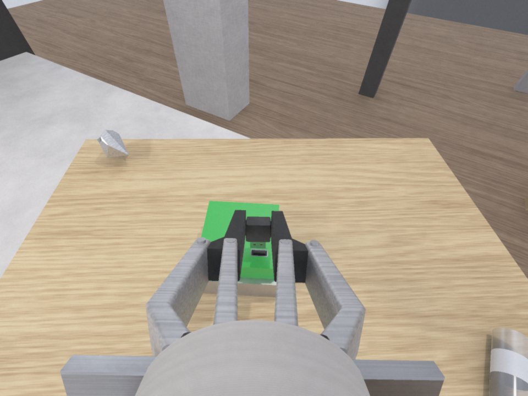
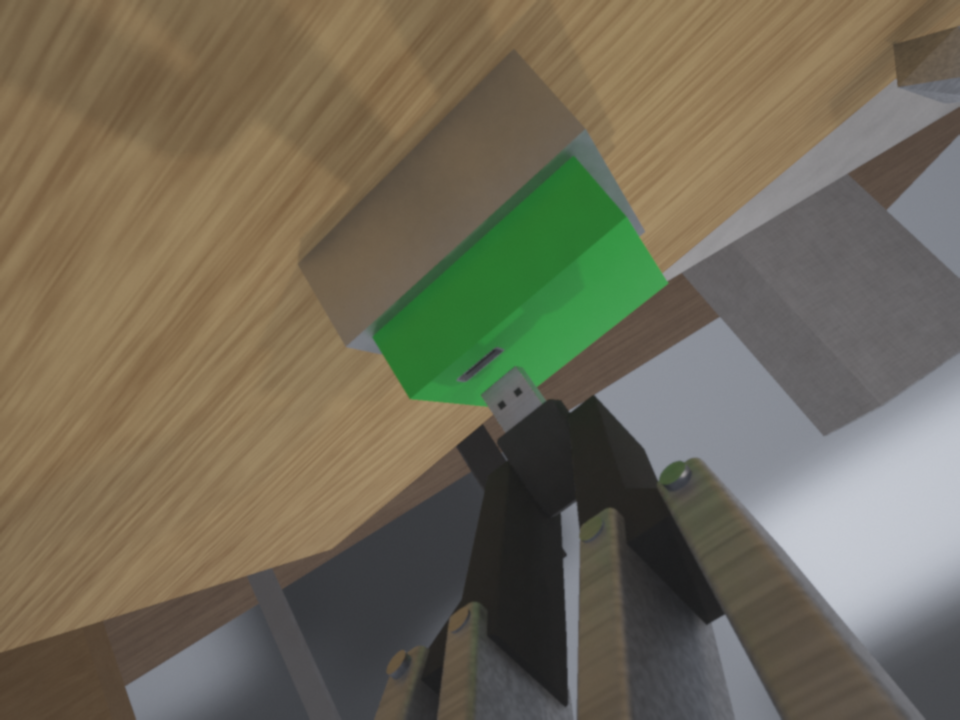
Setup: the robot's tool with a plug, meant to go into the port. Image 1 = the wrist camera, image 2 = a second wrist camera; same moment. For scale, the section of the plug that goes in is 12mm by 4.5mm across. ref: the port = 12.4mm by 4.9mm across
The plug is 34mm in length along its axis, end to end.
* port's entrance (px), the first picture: (259, 252)
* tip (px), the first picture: (257, 245)
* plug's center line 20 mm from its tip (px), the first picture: (258, 231)
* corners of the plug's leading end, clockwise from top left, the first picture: (250, 243), (265, 243), (265, 248), (250, 248)
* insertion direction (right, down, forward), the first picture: [-0.03, 0.64, 0.77]
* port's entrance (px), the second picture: (480, 364)
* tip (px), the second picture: (501, 380)
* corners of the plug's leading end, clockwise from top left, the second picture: (479, 394), (515, 365), (522, 366), (487, 395)
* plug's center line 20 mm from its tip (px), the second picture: (546, 447)
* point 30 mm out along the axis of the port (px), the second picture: (548, 466)
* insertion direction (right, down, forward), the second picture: [-0.53, -0.78, 0.34]
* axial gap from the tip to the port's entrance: 5.6 mm
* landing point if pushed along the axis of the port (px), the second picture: (489, 363)
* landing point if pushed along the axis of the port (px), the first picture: (257, 249)

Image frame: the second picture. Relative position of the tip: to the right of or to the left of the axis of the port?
right

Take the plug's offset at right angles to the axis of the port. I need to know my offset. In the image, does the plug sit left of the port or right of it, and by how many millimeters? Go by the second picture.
Right of it, 2.1 mm

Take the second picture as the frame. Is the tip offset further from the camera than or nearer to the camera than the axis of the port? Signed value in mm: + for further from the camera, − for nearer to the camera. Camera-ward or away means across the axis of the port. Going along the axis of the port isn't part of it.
+2.6

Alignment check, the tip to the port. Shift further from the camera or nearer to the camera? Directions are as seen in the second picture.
nearer

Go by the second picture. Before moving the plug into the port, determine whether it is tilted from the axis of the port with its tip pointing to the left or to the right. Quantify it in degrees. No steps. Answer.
0°

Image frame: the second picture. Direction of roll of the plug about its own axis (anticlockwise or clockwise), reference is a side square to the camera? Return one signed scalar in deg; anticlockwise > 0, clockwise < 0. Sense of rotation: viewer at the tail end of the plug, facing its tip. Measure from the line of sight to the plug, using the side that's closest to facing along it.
+18

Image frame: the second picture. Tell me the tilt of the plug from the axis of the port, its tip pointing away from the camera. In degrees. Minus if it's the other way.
0

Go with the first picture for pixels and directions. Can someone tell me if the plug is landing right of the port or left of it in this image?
It's landing left of it.

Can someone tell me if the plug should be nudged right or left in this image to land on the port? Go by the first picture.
It should be nudged right.
